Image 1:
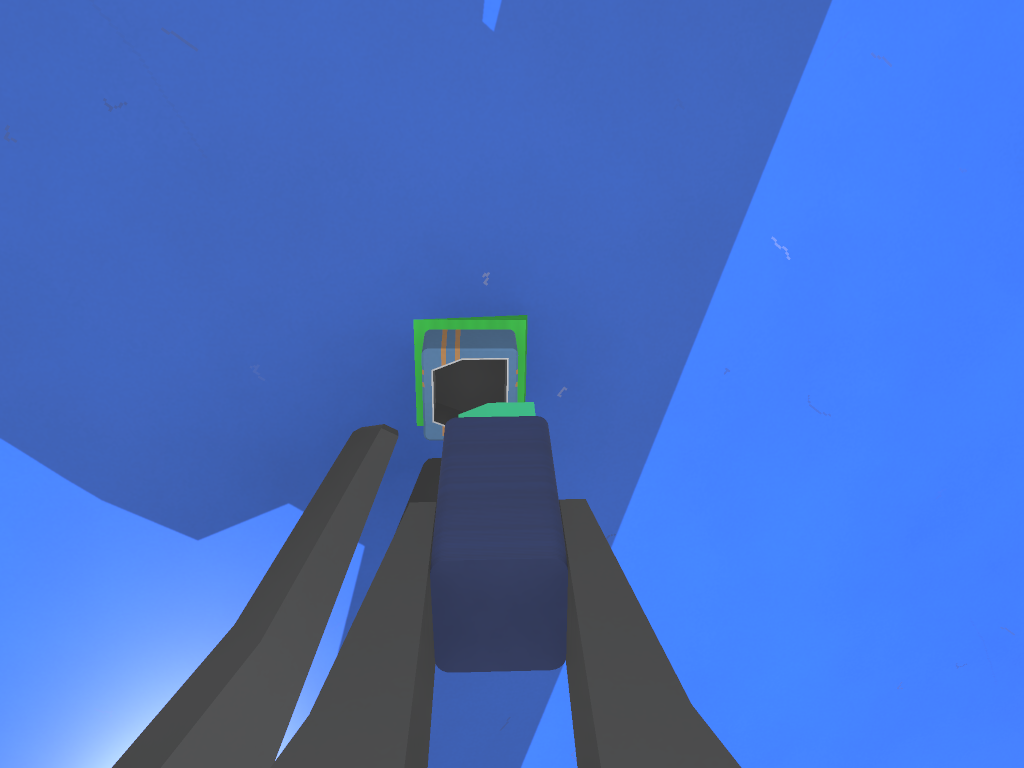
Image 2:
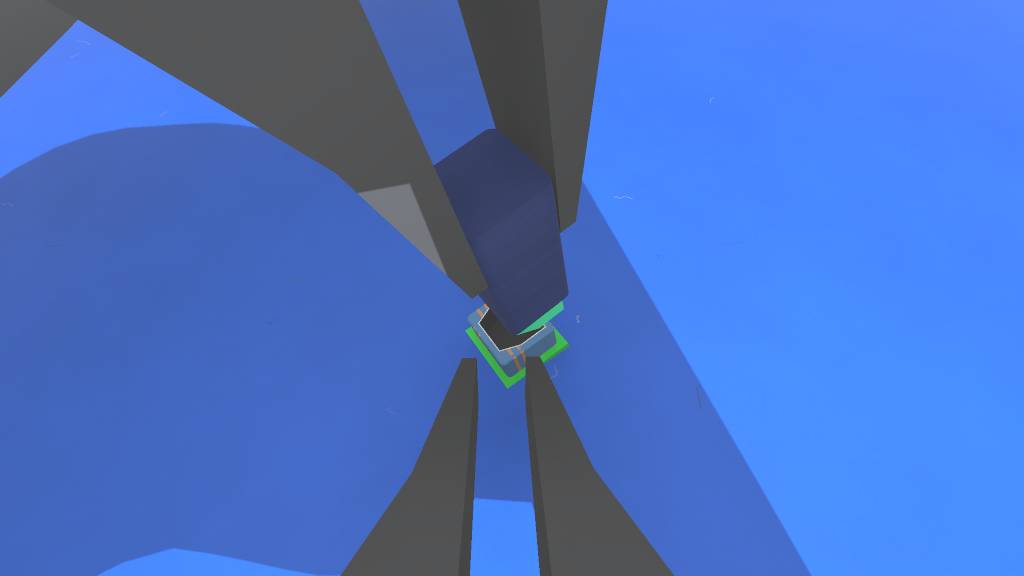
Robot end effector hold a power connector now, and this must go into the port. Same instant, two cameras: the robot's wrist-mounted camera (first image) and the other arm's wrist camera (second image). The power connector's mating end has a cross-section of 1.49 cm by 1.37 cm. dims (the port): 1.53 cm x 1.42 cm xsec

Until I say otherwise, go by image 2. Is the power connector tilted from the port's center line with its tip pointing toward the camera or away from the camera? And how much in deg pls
Away, 0.9°

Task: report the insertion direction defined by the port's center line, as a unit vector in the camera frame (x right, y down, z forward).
[0.16, 0.46, 0.87]

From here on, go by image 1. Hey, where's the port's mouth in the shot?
(470, 396)

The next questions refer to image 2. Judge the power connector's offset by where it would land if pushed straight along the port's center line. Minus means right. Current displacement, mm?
-5.9 mm

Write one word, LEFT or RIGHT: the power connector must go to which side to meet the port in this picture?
LEFT

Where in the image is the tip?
(526, 305)

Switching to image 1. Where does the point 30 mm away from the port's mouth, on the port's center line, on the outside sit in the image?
(470, 472)

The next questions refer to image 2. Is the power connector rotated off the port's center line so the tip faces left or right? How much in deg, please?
Right, 1.0°

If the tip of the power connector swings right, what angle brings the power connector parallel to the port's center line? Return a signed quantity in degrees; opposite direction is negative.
-1.0

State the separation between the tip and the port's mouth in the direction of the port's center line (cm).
1.05 cm

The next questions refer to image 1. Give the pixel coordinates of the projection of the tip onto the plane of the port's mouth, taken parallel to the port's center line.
(495, 414)

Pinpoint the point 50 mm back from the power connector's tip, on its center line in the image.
(499, 614)

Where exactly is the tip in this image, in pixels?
(496, 438)

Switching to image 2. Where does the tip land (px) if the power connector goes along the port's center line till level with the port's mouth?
(530, 321)

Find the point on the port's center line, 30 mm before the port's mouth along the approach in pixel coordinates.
(487, 269)

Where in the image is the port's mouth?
(509, 322)

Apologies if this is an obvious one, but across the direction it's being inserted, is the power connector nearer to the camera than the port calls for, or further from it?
nearer

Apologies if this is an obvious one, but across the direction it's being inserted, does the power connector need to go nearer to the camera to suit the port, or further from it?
further

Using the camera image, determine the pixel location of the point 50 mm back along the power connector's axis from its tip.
(482, 182)

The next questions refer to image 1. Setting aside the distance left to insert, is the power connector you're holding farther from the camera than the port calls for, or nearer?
Farther

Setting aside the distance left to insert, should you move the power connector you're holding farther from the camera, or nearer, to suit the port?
Nearer
